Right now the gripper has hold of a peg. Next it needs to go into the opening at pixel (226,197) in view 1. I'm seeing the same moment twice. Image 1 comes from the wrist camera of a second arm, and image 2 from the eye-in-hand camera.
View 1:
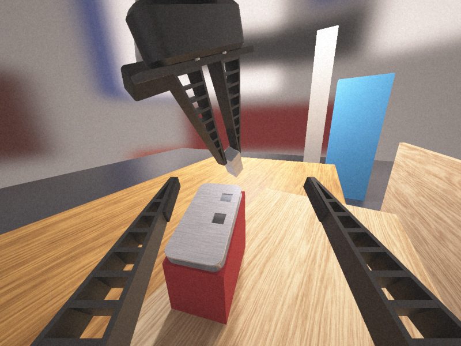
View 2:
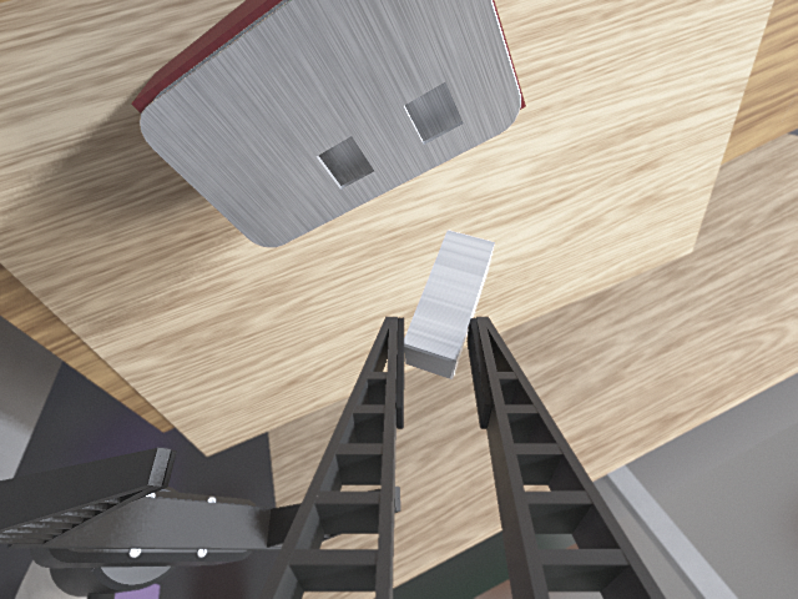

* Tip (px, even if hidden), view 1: [235, 170]
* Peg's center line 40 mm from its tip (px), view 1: [231, 156]
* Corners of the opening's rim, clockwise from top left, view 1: [222, 193], [232, 194], [230, 202], [219, 201]
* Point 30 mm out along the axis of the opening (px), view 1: [224, 184]
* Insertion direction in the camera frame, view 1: [0.11, 0.80, 0.59]
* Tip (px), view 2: [469, 249]
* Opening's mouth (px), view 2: [434, 115]
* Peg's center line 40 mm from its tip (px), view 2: [435, 342]
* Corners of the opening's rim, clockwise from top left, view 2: [403, 105], [445, 81], [463, 123], [423, 144]
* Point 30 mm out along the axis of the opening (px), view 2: [442, 147]
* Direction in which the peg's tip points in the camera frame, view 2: [0.34, -0.84, 0.43]
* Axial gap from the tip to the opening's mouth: 64.3 mm
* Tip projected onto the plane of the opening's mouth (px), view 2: [447, 164]
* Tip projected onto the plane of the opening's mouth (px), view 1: [238, 200]
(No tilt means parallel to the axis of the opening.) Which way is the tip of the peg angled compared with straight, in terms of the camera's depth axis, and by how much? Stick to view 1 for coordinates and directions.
Away from the camera, 26.9°
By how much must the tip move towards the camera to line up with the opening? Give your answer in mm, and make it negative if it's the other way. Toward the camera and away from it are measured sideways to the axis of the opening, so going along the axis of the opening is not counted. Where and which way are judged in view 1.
-11.8
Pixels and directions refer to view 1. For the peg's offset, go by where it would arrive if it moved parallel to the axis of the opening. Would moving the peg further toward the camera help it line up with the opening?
No
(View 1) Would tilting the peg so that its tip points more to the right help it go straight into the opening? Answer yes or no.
no
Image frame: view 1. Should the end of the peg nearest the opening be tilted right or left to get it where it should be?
left
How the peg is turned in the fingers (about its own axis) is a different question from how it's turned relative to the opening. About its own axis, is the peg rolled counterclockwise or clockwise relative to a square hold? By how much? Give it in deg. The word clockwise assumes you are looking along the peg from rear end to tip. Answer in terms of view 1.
Counterclockwise, 2.1°
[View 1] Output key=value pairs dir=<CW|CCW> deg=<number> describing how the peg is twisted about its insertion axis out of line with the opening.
dir=CW deg=28.1
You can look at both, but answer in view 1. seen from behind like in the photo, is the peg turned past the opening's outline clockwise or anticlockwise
clockwise
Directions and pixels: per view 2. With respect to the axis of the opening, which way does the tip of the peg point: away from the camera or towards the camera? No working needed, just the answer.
Towards
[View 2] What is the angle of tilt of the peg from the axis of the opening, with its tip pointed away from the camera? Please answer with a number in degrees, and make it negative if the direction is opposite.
-8.0
